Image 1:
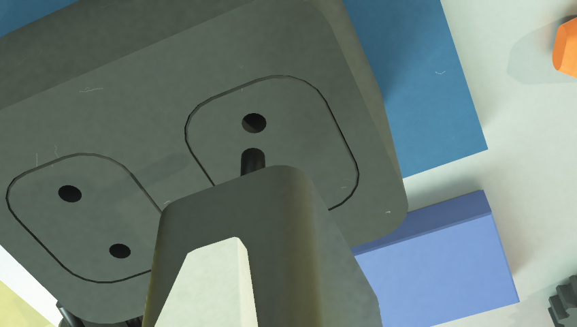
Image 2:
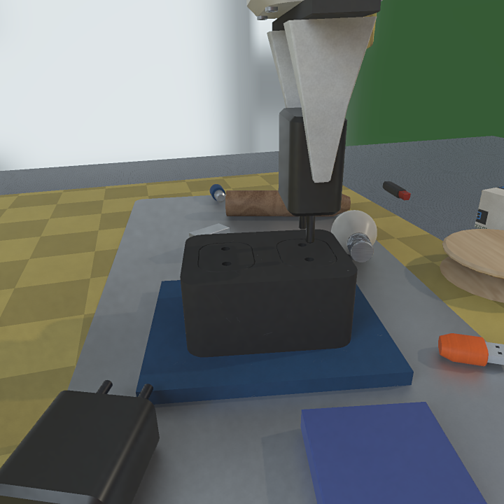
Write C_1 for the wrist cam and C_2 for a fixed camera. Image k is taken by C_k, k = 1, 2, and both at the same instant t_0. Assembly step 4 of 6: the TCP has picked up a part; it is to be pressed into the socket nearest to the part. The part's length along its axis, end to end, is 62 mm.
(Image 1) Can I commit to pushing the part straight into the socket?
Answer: Yes. It's lined up and straight, so push it straight in.
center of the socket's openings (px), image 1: [274, 158]
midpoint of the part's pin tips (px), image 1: [274, 190]
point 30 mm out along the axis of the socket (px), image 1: [276, 268]
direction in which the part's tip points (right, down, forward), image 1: [-0.03, -0.63, 0.78]
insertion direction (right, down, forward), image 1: [-0.03, -0.63, 0.78]
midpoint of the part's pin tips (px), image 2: [306, 234]
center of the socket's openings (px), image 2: [305, 251]
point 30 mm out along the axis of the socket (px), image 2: [307, 198]
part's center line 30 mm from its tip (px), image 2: [308, 179]
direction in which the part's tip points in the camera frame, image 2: [0.02, 0.91, 0.42]
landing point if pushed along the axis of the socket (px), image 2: [305, 251]
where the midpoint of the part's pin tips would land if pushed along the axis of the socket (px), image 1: [274, 158]
